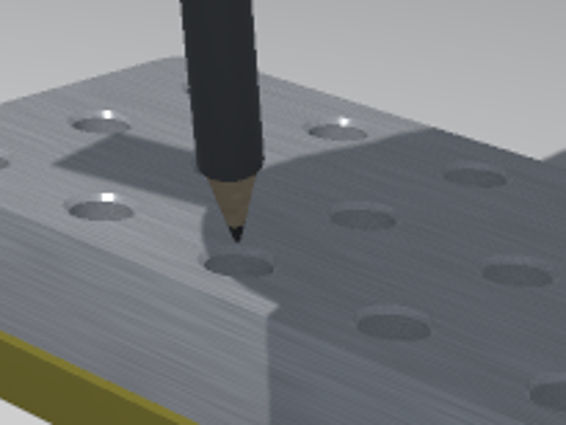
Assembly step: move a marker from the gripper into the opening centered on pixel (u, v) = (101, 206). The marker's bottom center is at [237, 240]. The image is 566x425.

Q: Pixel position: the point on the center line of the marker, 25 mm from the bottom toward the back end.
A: [228, 138]
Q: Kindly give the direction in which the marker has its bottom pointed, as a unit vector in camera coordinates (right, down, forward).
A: [0.14, 0.80, 0.58]
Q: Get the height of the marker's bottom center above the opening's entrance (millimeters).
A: 2
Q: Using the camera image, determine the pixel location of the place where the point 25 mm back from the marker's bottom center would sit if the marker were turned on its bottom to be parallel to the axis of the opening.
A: [243, 115]
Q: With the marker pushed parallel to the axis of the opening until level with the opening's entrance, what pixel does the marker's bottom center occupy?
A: [237, 248]
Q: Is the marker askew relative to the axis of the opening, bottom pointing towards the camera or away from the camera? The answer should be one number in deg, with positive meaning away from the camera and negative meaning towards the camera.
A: 20
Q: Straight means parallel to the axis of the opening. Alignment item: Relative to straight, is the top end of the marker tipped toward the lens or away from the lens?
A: The top end is tipped 20° toward the lens.
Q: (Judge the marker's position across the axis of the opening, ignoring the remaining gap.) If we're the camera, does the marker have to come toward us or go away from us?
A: away from us
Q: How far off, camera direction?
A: 18 mm too close to the camera.
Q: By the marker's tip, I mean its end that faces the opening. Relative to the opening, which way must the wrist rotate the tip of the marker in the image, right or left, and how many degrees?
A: Left, 6 degrees
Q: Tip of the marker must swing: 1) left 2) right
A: 1
